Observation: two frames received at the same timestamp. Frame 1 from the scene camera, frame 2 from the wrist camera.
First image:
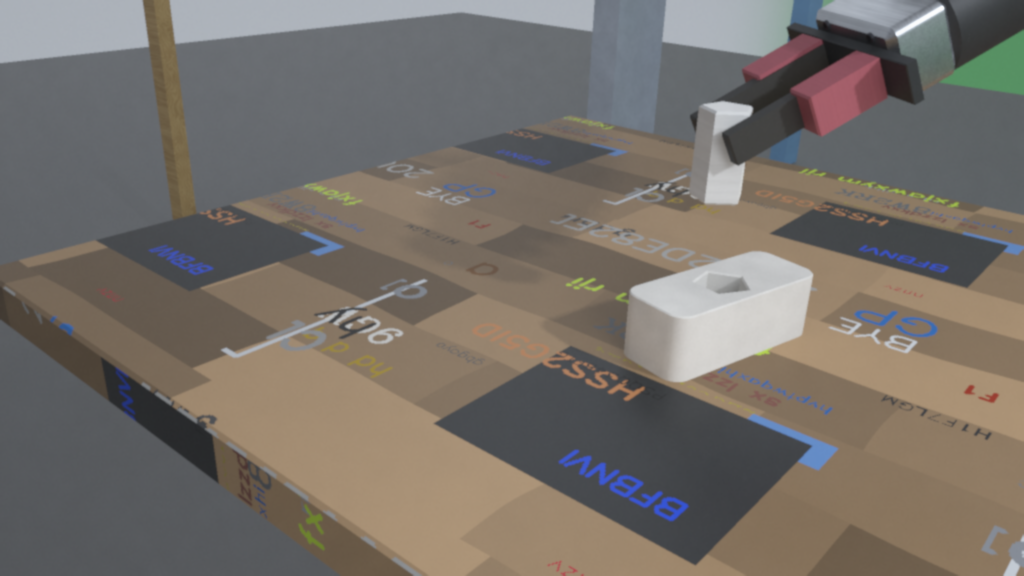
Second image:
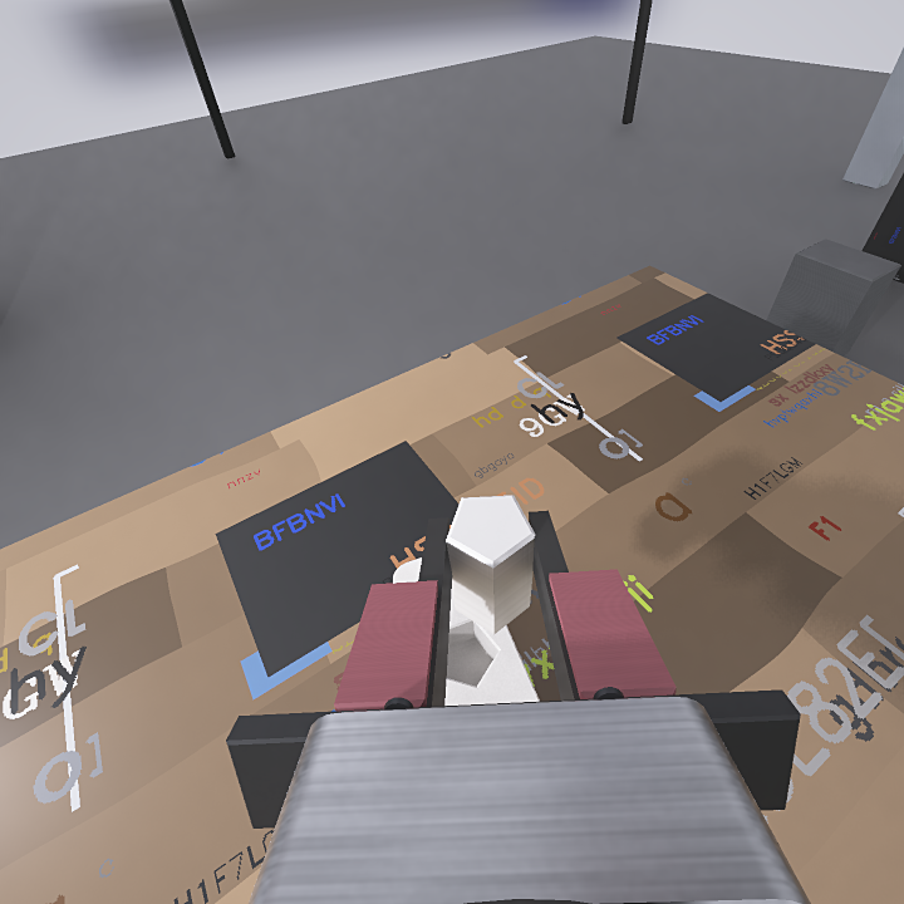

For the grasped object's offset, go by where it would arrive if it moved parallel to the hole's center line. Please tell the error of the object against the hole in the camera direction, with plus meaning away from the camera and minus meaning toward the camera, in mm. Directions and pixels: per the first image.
+9 mm
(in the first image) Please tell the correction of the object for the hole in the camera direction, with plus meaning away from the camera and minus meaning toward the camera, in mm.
-9 mm
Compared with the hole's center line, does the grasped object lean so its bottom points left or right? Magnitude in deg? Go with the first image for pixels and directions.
0 degrees
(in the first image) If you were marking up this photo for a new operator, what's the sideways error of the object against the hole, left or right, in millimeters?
Left, 8 mm
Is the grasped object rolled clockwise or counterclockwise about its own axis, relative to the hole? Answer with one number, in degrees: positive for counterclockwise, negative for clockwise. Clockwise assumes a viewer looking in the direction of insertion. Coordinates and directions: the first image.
-18
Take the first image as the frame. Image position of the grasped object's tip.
(716, 198)
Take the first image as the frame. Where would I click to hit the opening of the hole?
(722, 282)
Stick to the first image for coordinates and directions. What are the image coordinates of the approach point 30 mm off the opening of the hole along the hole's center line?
(729, 227)
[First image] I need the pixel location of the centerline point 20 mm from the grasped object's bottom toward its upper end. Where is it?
(721, 159)
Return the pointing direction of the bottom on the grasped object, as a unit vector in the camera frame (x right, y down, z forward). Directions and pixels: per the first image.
[-0.03, 0.91, 0.41]
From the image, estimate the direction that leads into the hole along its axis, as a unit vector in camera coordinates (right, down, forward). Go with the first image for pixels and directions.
[-0.03, 0.91, 0.41]
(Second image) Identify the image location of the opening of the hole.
(464, 651)
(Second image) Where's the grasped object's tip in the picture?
(491, 598)
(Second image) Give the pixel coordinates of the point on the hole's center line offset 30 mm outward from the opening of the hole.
(460, 620)
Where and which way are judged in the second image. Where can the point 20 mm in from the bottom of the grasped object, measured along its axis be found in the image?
(491, 569)
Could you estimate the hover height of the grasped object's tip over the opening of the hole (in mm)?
41
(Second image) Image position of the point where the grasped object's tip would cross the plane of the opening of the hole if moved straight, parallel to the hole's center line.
(492, 644)
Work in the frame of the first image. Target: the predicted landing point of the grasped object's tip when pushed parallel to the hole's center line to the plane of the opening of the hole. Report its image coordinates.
(706, 273)
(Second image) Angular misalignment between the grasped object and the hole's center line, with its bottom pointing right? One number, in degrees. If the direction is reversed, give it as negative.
0
